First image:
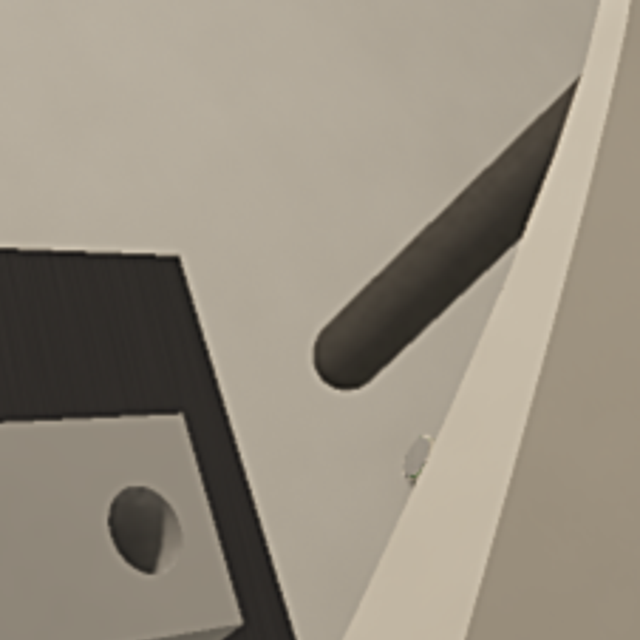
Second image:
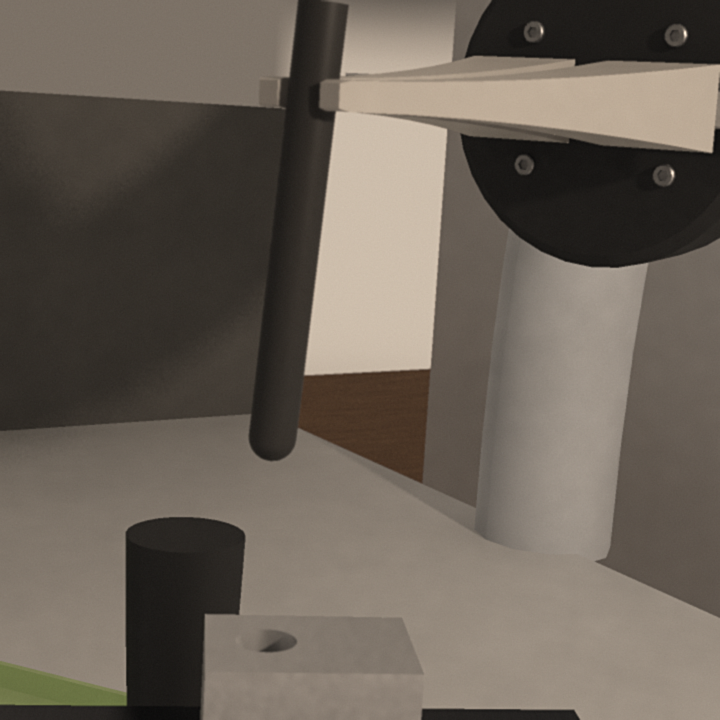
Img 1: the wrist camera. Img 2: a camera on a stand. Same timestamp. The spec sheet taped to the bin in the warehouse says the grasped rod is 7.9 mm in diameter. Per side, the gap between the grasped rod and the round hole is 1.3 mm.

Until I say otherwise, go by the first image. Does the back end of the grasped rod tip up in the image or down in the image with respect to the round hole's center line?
up
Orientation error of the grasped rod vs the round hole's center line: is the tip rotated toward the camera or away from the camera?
away
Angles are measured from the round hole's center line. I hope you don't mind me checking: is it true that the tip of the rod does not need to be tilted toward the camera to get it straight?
No
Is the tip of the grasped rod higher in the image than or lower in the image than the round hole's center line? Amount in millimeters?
higher, 0.5 mm
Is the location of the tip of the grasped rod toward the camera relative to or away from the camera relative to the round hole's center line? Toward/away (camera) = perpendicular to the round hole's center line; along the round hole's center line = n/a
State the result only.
away
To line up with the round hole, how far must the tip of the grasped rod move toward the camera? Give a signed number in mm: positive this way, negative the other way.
1.4
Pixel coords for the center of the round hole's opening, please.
(145,529)
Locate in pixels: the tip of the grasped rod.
(327,372)
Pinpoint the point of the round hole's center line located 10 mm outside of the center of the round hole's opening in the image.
(200,484)
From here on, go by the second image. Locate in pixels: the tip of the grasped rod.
(269,459)
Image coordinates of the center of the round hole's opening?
(266,640)
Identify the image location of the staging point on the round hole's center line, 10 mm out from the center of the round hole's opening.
(269,584)
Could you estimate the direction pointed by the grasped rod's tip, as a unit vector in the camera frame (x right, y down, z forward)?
[-0.13, 0.97, 0.20]
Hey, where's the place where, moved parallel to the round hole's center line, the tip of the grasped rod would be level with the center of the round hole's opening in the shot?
(260,642)
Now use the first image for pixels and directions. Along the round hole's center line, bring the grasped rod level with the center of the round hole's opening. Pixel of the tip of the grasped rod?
(150,519)
